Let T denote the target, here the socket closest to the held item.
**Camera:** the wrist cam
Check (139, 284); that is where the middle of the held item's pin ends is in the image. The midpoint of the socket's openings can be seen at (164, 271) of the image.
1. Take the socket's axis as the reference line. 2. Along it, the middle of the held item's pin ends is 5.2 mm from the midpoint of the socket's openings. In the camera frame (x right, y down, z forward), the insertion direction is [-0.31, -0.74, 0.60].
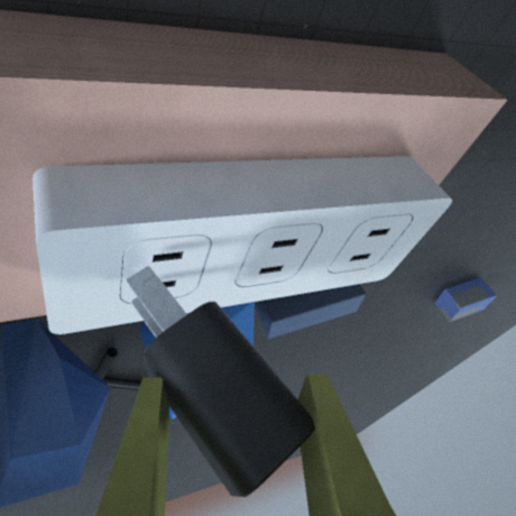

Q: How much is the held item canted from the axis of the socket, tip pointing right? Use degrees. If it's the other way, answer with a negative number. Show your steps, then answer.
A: Tip at (139, 284)
30 mm back along its center line: (214, 384)
If it were straight, that would be at (167, 404)
The difference has a component of 51.4 px right
At about 4.78 px/mm, that's 51.4 / 4.78 = 10.8 mm
Its rear end leans asin(10.8 / 30) = 21° that way, so its tip points left
Answer: -21
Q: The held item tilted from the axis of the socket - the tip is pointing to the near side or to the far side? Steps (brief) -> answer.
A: If it were straight, the held item would be seen about 57° from end-on
It's seen about 67° from end-on
Its rear end leans 67 - 57 = 10° to the far side, so its tip points to the near side
Answer: Near side
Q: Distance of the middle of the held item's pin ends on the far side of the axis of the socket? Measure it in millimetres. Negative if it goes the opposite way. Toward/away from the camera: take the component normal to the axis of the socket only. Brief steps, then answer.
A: Tip at (139, 284), socket at (164, 271)
Gap along the axis ≈ 5.2 mm
Pushed straight in, it lands at (135, 267)
Its miss has a component of 11.5 px to the near side
Scale that way ≈ 2.18 px/mm
Offset = 11.5 / 2.18 = 5.3 mm
Answer: -5.3
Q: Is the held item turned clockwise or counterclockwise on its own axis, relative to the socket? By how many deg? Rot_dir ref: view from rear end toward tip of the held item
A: 12° counterclockwise
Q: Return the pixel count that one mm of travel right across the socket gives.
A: 3.8
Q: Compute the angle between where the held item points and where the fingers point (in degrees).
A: 41
